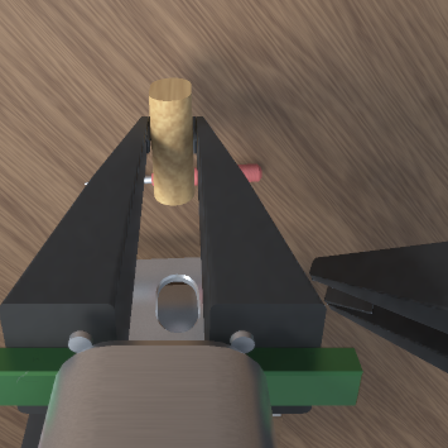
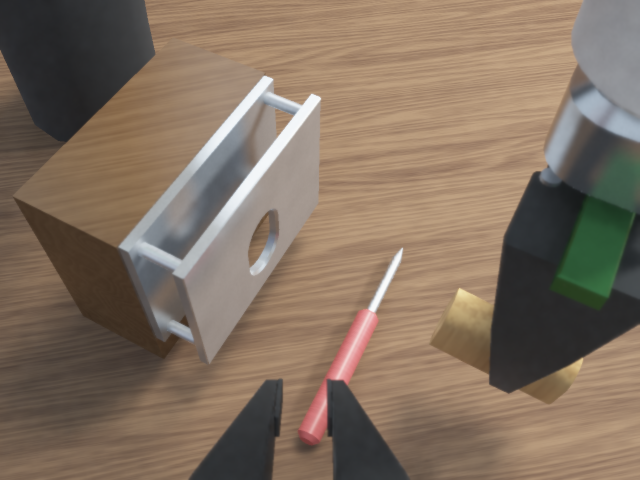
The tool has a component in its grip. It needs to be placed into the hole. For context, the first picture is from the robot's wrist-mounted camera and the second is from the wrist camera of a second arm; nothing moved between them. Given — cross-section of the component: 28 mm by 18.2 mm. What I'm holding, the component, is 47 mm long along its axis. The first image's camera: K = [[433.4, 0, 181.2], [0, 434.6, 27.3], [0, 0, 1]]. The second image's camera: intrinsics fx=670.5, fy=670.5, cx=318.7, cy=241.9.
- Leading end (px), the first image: x=174, y=186
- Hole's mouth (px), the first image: x=177, y=301
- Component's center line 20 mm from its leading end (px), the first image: x=172, y=146
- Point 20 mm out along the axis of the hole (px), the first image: x=177, y=272
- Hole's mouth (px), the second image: x=264, y=242
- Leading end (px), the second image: x=443, y=316
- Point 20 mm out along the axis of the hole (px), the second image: x=308, y=262
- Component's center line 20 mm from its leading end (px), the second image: x=493, y=341
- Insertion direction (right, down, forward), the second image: [-0.88, -0.40, 0.26]
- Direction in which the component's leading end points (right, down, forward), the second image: [-0.89, -0.44, 0.14]
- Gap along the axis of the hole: 76.3 mm
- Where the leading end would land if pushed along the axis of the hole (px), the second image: x=265, y=235
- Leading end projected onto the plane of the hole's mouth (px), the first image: x=175, y=307
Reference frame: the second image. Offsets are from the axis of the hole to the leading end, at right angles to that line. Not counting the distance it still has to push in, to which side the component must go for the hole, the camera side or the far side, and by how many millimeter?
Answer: To the far side, 2.4 mm.
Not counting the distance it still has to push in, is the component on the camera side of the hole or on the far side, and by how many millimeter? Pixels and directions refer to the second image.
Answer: On the camera side, 2.4 mm.
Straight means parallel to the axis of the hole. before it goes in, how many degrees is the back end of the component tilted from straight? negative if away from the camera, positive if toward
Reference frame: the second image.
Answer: -7°
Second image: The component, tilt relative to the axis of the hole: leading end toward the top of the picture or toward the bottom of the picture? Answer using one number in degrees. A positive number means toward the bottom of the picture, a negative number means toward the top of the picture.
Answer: -2
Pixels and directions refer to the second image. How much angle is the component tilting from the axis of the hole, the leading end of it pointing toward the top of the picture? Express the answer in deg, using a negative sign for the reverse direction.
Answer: 2
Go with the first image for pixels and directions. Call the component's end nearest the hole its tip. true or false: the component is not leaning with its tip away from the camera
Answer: true
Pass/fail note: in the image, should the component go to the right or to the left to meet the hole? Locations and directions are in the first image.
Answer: To the right
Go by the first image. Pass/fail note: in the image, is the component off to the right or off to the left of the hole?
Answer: Off to the left
